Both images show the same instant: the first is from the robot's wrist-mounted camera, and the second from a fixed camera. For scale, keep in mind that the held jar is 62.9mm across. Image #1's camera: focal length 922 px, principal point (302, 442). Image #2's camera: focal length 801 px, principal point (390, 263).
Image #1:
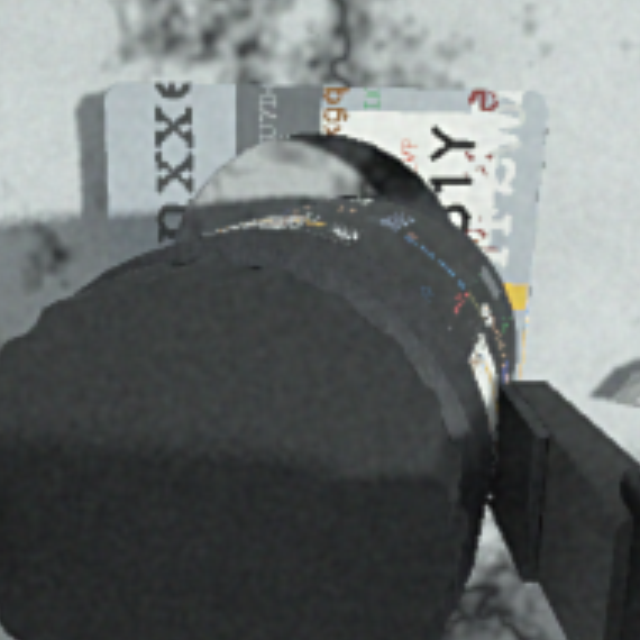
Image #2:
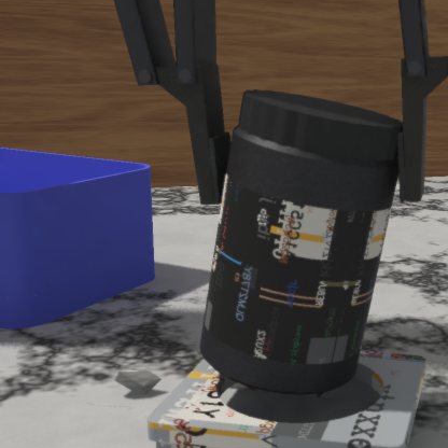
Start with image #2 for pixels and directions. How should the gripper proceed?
Tilt the held jar's rear end 10° left, pivoting on its leading end. Move the held jar 9 mm right and 13 mm closer to the camera. Then push it straight in.
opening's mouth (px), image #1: (314, 289)
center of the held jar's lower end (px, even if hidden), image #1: (367, 345)
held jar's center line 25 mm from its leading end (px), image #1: (341, 373)
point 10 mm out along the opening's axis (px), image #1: (310, 297)
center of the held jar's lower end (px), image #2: (278, 359)
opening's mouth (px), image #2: (301, 384)
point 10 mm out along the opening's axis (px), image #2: (301, 360)
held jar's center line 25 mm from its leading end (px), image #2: (289, 301)
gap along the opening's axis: 5 mm
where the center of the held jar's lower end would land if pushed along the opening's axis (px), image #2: (278, 371)
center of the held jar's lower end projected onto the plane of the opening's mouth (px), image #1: (367, 340)
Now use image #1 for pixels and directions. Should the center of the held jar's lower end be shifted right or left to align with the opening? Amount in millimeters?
12 mm left
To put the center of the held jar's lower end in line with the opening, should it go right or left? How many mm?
12 mm left
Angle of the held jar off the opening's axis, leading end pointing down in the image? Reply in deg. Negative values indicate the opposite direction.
0
